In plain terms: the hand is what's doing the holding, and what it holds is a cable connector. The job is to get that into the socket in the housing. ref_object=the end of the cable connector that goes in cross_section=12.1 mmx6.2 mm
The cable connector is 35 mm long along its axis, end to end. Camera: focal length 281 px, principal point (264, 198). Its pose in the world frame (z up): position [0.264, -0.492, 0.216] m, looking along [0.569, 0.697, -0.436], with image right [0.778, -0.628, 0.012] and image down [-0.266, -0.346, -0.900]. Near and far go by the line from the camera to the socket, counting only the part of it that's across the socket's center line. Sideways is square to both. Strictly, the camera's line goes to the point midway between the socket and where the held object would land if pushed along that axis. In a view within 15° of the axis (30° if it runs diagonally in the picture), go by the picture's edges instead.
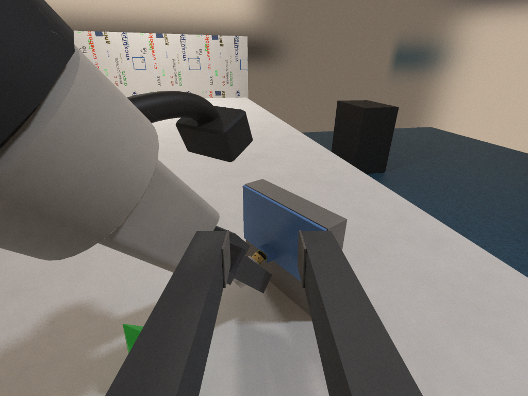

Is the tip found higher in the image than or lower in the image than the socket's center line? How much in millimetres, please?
Higher, 0.5 mm

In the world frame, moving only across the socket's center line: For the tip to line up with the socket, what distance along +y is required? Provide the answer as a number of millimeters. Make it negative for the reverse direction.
-0.9

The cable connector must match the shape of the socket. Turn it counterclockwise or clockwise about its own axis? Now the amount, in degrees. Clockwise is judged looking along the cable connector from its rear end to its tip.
Can't tell exactly from this view: probably between 20° clockwise and 17° counterclockwise. I'd look again from closer, or from another side.

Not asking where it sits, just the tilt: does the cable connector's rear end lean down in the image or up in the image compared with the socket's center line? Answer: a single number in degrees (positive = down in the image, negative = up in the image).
23

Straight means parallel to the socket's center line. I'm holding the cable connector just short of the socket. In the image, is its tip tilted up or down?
Up

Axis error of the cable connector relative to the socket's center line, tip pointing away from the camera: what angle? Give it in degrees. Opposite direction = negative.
-24

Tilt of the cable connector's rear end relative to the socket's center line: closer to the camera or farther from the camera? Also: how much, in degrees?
Farther, 24°

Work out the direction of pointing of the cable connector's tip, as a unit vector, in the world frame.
[0.84, 0.01, 0.53]

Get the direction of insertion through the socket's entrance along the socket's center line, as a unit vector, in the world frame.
[1.00, 0.00, 0.00]

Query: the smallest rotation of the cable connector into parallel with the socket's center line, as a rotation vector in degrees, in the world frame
[0, 32, 0]

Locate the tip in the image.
(260, 255)

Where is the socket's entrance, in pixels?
(262, 255)

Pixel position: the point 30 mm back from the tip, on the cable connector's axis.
(239, 279)

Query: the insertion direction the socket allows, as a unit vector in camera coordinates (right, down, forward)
[0.78, -0.27, 0.57]

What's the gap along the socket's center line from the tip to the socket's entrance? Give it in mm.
1.7 mm

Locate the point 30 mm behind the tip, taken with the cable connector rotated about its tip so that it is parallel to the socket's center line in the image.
(234, 268)

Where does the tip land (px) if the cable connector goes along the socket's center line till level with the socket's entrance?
(261, 254)
